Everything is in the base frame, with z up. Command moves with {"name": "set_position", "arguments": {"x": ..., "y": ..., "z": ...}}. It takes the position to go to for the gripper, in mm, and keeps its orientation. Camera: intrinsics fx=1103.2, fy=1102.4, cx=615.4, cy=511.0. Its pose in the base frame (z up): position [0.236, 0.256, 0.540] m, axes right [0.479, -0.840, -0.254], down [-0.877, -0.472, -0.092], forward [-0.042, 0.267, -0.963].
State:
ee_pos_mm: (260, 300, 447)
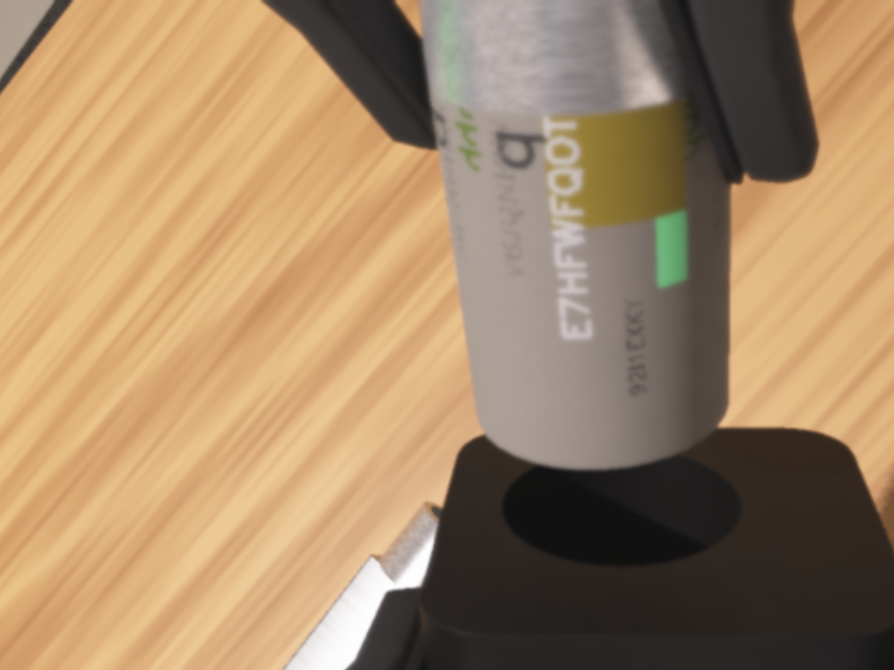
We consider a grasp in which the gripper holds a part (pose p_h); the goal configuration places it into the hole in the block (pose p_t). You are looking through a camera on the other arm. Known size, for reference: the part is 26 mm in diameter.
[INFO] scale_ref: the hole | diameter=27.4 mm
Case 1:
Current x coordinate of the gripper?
260 mm

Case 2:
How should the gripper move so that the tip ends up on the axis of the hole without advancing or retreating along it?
{"name": "set_position", "arguments": {"x": 263, "y": 301, "z": 442}}
